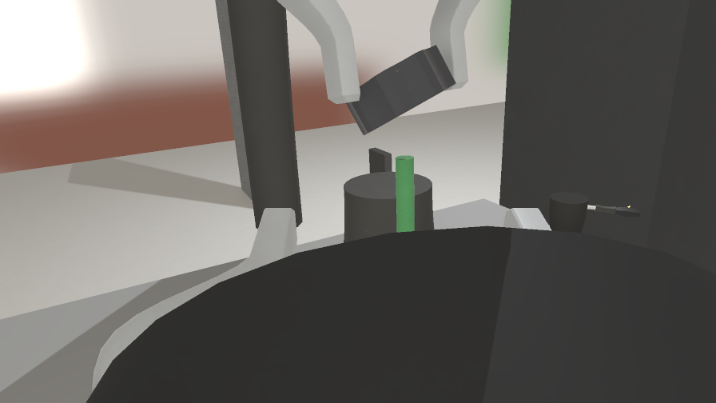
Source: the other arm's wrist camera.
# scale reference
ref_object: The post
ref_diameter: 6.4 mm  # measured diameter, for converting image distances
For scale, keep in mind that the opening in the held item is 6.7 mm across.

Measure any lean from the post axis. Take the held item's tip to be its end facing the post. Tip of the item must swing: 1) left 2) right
1
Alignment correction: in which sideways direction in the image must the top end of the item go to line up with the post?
Right
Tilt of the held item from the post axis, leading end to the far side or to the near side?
near side
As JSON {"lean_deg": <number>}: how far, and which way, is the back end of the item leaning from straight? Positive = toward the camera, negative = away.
{"lean_deg": -9}
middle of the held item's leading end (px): (408, 110)
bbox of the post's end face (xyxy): [395, 155, 413, 160]
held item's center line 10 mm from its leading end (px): (394, 83)
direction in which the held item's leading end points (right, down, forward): [0.49, 0.87, 0.11]
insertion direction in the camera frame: [0.05, 0.94, 0.34]
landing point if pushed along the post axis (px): (409, 156)
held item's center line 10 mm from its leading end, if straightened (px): (408, 79)
